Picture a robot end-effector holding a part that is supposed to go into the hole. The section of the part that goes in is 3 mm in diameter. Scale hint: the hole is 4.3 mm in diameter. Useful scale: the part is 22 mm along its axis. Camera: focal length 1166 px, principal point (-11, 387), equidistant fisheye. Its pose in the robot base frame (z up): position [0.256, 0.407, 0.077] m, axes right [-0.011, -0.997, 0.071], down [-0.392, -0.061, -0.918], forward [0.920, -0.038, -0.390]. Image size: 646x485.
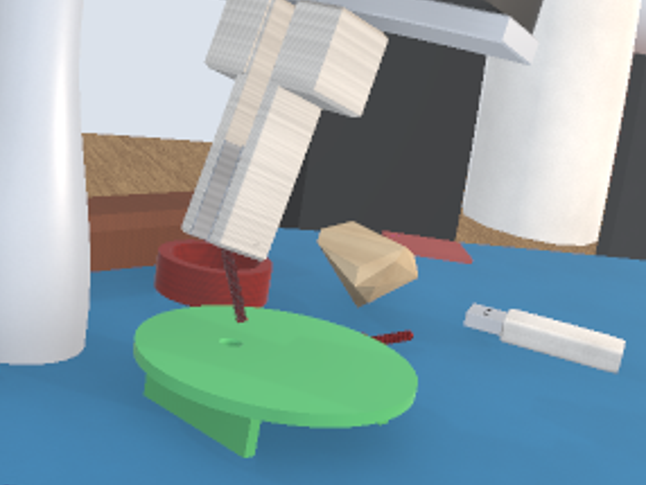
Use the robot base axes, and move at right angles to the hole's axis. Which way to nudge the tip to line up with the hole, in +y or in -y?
+y
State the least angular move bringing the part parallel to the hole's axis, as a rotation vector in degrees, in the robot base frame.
[15, -27, 0]
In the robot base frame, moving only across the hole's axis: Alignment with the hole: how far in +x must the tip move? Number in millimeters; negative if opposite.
-1
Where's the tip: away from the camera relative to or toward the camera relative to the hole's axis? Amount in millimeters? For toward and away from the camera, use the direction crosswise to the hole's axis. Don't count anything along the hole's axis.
Away, 2 mm
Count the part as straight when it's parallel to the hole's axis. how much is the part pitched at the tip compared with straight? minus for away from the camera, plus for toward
+24°
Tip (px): (242, 321)
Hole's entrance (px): (230, 342)
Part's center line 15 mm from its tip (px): (228, 259)
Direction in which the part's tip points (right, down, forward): [0.19, 0.98, -0.07]
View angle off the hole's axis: 71°
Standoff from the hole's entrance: 5 mm
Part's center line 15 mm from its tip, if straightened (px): (251, 260)
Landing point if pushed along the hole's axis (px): (239, 341)
